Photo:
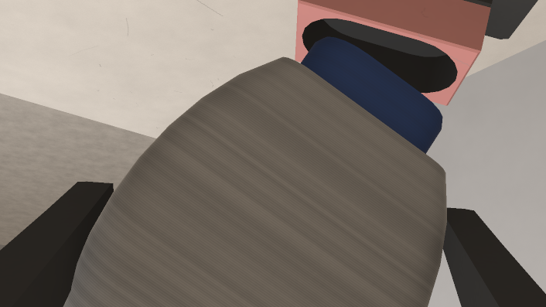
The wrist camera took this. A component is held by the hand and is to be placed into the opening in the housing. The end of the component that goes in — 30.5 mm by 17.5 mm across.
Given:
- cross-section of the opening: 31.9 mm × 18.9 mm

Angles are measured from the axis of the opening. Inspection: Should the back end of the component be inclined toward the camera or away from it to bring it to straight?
The back end should be inclined 12° toward the camera.

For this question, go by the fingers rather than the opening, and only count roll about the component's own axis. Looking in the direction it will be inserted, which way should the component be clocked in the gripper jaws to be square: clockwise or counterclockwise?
Counterclockwise

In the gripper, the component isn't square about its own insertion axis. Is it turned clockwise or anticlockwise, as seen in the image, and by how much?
clockwise, 10°

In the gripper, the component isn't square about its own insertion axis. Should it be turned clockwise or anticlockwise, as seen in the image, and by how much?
anticlockwise, 10°

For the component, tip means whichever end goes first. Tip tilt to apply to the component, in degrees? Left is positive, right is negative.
+16°

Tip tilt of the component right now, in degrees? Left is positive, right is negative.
-16°

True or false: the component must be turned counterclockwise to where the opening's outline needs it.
True

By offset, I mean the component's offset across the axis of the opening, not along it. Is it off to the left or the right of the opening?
right

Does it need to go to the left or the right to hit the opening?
left

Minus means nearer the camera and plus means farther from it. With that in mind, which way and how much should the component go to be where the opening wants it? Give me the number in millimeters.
-1.4 mm

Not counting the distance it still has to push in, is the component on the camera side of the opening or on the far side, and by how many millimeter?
On the far side, 1.4 mm.
